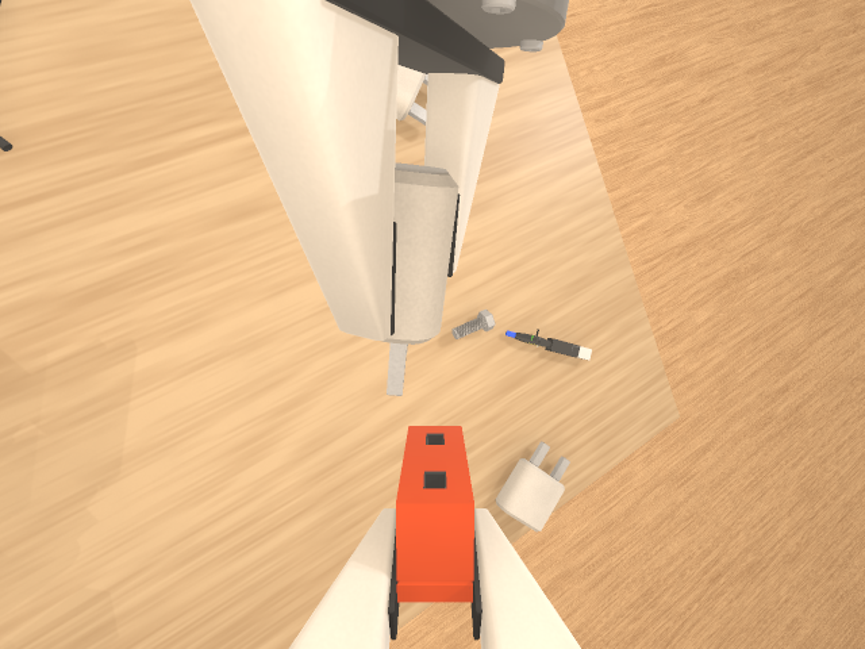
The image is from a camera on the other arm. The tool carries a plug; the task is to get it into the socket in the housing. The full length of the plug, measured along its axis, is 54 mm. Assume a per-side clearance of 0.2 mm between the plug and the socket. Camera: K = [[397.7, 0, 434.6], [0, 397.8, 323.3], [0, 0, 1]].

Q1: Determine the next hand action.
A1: Swing the plug's back end 5° to the left and 16° further from the camera, pivoting on its tip. Shift the plug 9.8 mm to the right and 14.3 mm nearer to the camera. Then slide it straight in.
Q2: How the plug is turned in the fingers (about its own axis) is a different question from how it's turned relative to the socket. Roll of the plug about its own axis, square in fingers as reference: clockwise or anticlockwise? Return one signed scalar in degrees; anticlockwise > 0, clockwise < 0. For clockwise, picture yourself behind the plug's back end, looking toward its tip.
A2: 21
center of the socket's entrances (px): (435, 457)
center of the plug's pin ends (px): (398, 368)
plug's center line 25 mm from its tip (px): (405, 285)
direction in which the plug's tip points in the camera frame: [-0.11, 0.91, 0.40]
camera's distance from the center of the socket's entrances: 10.8 cm
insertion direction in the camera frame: [0.00, 0.99, 0.14]
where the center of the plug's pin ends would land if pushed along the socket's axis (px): (399, 434)
